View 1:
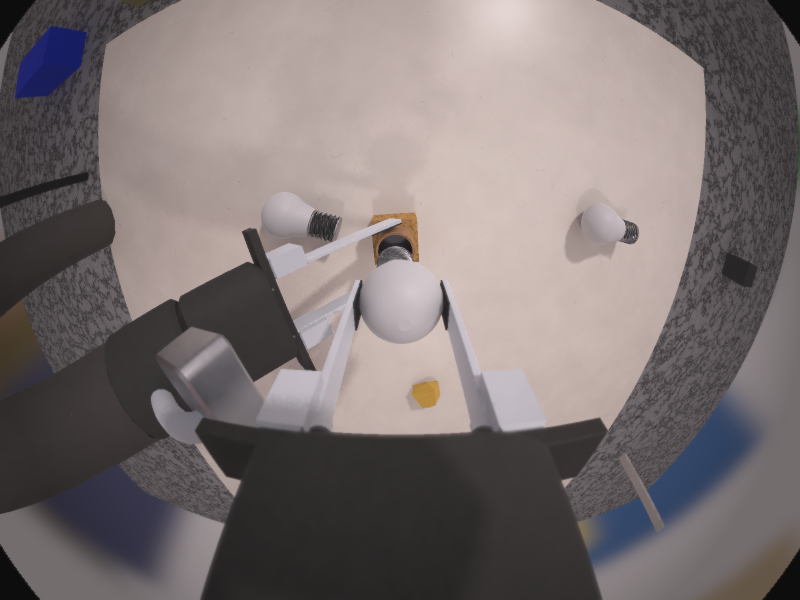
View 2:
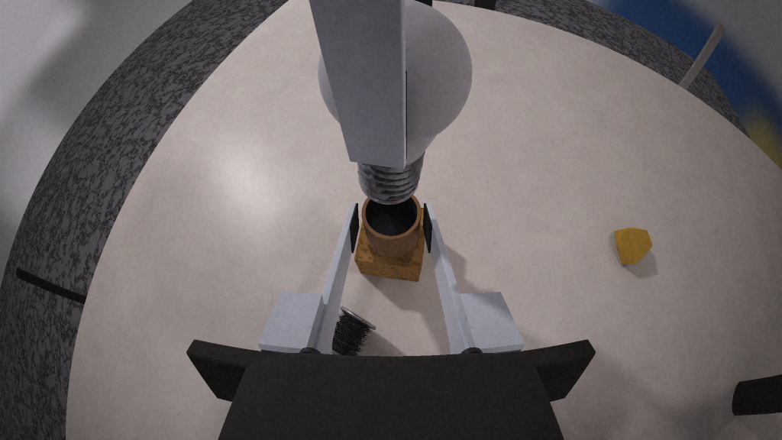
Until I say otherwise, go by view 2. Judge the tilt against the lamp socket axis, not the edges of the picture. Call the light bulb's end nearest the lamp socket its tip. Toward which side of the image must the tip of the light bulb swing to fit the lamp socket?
Right
